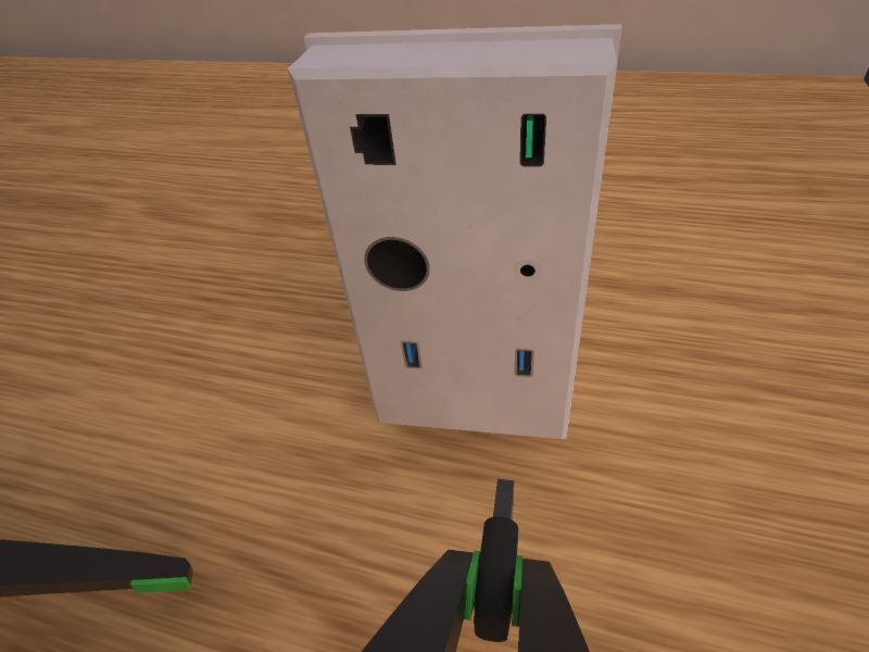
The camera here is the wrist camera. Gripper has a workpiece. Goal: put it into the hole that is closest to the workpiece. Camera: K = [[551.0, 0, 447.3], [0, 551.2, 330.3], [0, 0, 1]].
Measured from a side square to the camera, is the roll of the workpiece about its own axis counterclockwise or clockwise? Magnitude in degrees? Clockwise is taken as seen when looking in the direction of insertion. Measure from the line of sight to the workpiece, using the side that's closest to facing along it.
counterclockwise, 3.0 deg
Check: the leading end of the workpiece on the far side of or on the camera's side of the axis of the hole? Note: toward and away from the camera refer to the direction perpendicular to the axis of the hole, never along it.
camera's side
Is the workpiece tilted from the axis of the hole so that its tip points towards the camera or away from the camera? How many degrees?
away, 2.1 deg
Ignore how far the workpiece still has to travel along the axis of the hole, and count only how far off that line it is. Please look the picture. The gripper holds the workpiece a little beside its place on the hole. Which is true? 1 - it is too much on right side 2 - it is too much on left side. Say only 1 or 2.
2
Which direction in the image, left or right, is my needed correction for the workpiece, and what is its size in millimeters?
Right, 2 mm
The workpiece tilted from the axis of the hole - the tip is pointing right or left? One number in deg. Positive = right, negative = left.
0.6
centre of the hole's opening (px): (524, 363)
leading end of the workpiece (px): (505, 491)
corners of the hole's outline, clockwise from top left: (517, 350), (531, 351), (530, 375), (516, 374)
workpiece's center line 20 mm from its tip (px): (498, 561)
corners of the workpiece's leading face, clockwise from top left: (497, 478), (514, 479), (513, 504), (497, 502)
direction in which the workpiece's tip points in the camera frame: [0.17, -0.66, 0.73]
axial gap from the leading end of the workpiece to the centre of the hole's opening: 52 mm
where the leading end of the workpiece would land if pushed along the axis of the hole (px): (518, 355)
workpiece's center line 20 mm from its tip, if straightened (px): (498, 563)
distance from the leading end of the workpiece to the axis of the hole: 4 mm
